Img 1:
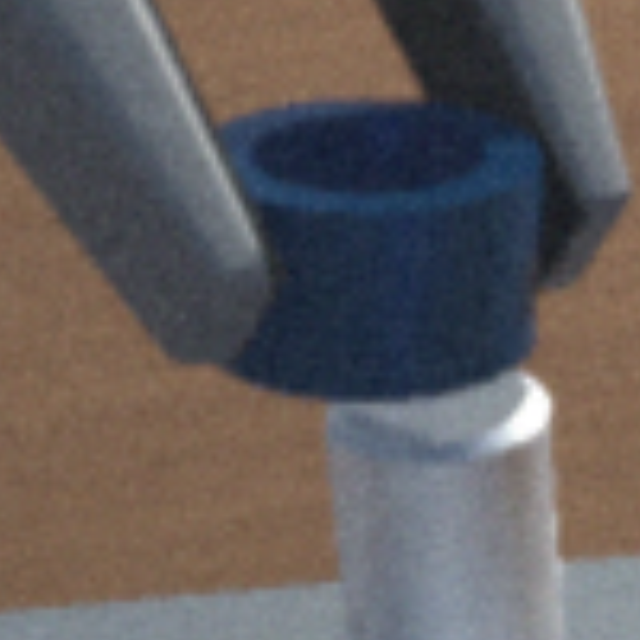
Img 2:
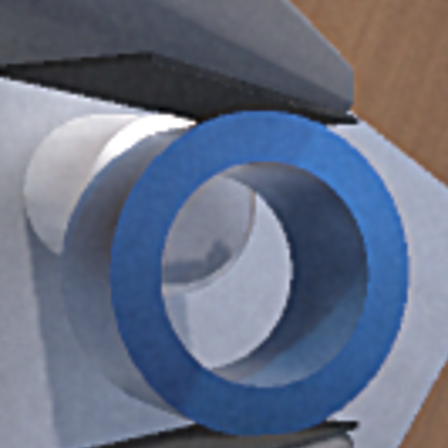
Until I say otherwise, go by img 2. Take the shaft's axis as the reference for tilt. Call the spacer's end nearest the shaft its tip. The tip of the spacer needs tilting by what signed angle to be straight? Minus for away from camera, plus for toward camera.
+2°
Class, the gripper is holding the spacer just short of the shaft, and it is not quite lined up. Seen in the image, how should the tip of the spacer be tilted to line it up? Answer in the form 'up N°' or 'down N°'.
up 6°
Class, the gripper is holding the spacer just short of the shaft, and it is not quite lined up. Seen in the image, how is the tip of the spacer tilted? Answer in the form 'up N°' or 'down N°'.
down 6°
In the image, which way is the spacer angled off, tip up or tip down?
Tip down
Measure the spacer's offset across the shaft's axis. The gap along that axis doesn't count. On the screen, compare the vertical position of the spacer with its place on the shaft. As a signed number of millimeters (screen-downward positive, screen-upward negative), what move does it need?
-5.9 mm
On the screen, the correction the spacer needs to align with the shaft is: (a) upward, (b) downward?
(a) upward
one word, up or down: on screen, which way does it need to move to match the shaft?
up
